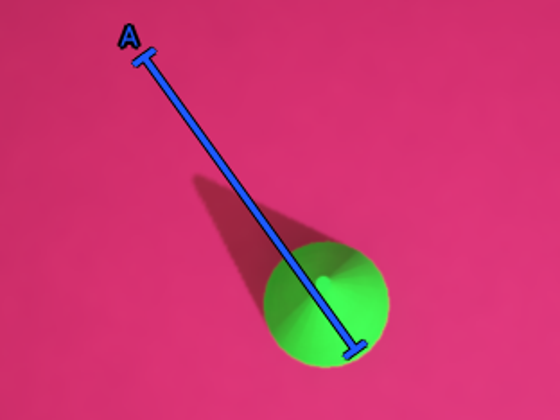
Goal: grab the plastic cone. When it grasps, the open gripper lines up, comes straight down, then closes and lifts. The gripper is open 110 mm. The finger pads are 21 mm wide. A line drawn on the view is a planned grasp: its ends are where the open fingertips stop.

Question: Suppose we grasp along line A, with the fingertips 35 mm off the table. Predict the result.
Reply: It's held firmly, and lifts cleanly.
